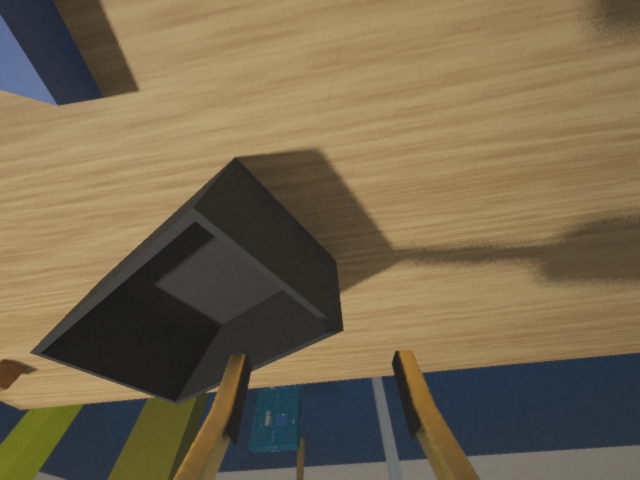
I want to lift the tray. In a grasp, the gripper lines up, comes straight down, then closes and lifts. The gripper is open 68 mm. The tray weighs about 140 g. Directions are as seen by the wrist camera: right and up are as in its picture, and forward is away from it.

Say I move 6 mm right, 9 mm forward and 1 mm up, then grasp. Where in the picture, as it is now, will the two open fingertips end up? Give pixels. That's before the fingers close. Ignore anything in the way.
[267, 349] and [399, 346]

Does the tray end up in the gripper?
No
